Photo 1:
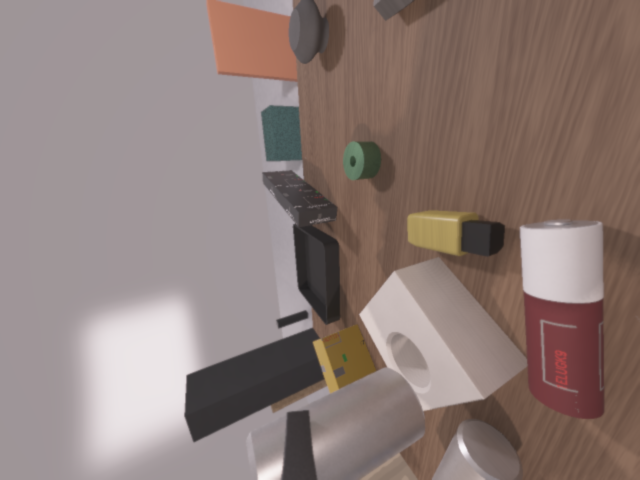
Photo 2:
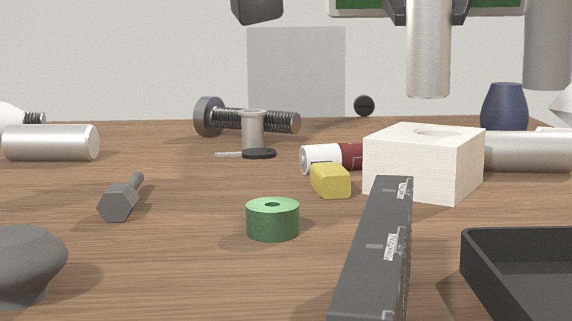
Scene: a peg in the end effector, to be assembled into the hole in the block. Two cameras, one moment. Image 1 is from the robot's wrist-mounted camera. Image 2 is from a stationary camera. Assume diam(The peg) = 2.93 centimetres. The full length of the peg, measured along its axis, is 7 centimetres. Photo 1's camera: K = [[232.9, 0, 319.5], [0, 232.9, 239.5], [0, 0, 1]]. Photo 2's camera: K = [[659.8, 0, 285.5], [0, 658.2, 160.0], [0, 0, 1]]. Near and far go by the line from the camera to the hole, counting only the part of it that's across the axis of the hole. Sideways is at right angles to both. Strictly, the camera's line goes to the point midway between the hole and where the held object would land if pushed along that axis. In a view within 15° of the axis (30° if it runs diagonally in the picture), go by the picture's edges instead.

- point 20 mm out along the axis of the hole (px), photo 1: x=379, y=375
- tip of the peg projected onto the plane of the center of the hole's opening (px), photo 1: x=433, y=380
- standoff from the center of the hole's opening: 2.09 cm
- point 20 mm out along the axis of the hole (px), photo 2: x=440, y=101
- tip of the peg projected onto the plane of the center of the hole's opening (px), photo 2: x=426, y=126

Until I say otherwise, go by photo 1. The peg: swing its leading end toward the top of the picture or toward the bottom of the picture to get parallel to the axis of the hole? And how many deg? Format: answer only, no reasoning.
2° up

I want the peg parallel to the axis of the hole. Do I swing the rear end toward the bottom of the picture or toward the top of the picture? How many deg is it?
2° down
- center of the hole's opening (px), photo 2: x=439, y=131
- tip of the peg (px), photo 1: x=402, y=398
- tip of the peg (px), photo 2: x=427, y=96
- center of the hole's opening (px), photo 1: x=406, y=361
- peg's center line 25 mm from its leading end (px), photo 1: x=358, y=423
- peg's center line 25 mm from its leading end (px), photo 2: x=427, y=58

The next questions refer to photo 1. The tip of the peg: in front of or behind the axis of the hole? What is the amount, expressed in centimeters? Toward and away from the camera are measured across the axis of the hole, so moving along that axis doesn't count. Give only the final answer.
1.27 cm in front
